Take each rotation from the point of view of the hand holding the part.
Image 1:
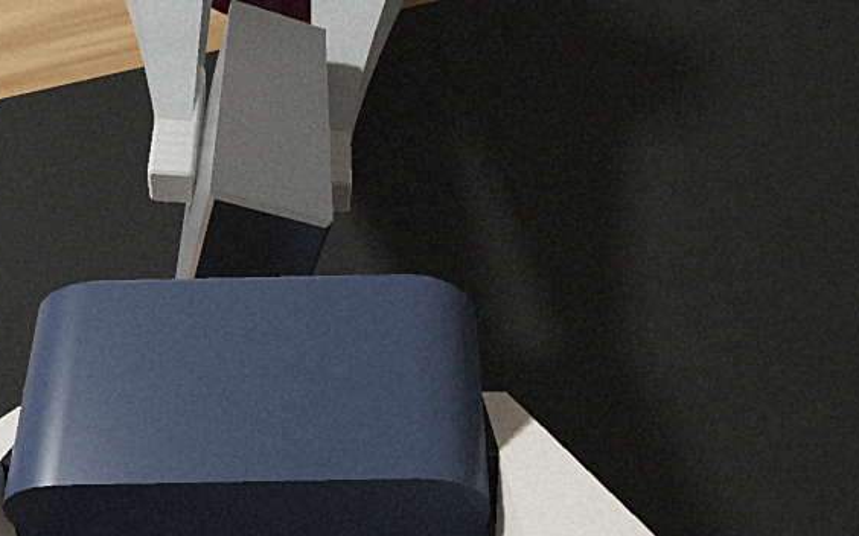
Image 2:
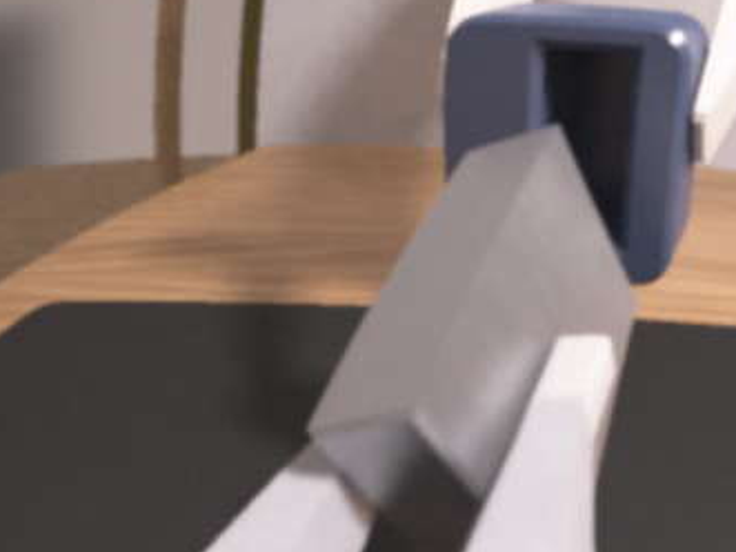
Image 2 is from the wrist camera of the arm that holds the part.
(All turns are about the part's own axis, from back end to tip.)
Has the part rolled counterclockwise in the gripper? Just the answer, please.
Yes
